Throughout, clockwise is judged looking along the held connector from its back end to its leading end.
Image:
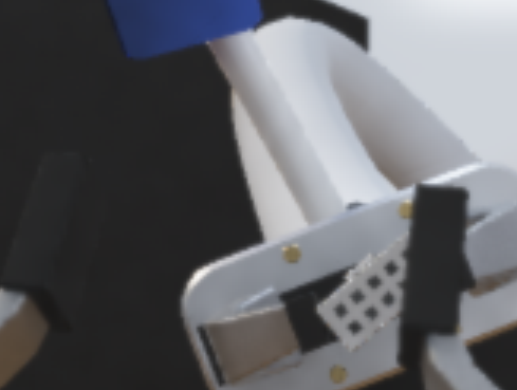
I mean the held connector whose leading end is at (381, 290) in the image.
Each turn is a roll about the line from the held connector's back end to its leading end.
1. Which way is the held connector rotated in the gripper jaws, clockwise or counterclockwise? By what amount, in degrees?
clockwise, 19°
